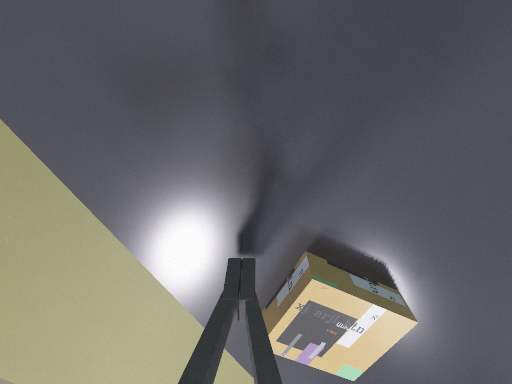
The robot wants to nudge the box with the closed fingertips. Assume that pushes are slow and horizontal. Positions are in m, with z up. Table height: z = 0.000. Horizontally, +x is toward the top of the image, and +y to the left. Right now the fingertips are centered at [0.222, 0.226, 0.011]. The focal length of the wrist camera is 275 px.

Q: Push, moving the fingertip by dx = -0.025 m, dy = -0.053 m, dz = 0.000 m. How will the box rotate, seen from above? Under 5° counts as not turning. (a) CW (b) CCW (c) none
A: a

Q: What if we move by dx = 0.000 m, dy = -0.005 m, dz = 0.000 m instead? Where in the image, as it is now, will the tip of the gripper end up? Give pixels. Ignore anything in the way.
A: [250, 268]
